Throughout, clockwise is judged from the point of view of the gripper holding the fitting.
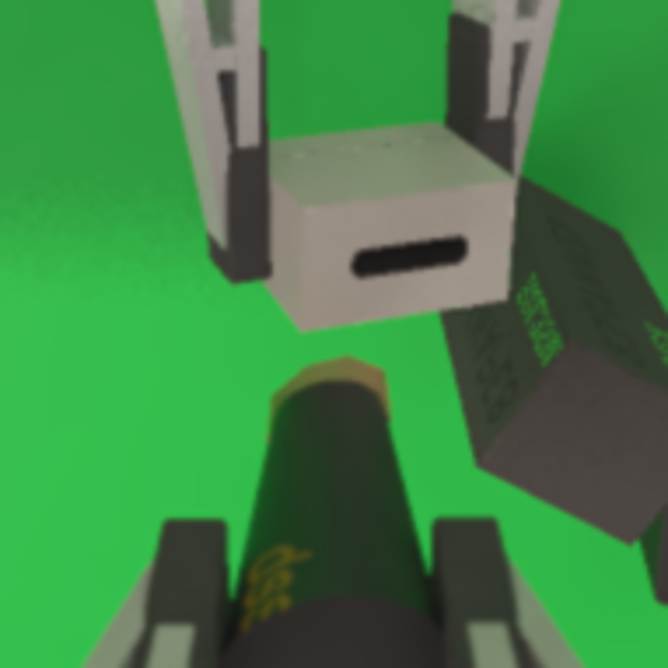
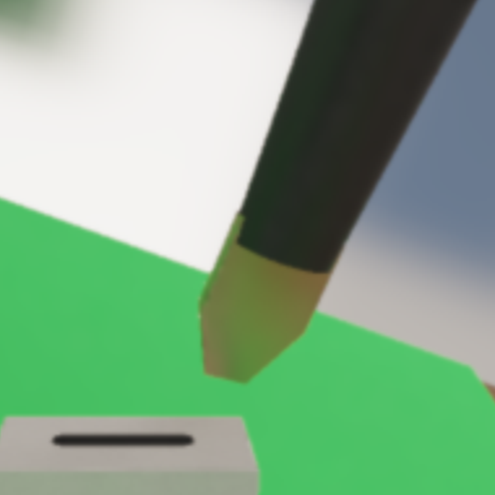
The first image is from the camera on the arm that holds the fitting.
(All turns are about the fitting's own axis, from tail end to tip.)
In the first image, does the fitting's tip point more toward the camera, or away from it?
away

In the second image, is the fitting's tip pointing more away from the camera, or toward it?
away

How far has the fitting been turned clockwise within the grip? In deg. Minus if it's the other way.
-14.5

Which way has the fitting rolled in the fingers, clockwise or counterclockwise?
counterclockwise
